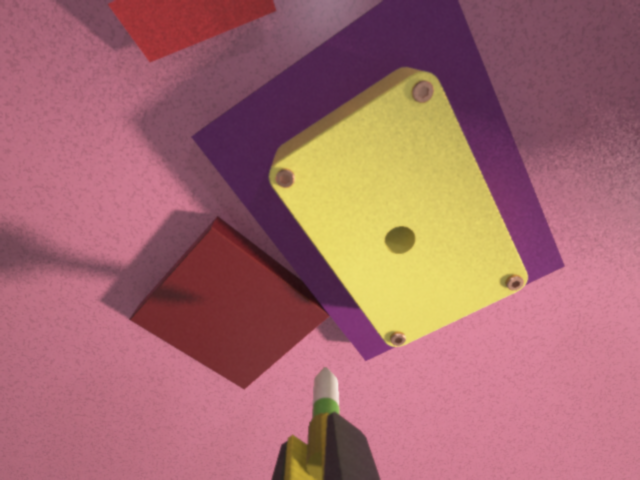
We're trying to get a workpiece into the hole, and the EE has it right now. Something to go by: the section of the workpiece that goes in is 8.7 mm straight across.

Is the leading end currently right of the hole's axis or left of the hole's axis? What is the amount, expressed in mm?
35.0 mm left

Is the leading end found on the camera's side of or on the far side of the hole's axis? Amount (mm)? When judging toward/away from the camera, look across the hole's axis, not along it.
42.7 mm to the far side

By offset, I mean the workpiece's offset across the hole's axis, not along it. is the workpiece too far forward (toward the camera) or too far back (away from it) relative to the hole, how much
too far back, 42.7 mm

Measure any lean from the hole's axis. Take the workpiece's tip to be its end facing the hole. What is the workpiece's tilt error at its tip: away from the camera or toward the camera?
The tip is off by 10° away from the camera.

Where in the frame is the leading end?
(325, 369)

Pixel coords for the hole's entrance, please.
(399, 240)

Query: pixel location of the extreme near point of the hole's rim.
(398, 226)

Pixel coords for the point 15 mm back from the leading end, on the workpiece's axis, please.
(325, 396)

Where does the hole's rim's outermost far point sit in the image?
(401, 253)

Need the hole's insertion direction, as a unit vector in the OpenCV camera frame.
[-0.02, -0.45, 0.89]

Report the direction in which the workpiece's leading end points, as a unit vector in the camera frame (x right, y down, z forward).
[0.01, -0.29, 0.96]

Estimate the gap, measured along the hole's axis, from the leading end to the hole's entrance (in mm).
11.0

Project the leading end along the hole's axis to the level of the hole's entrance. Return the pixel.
(324, 349)

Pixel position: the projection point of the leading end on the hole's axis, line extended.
(406, 255)
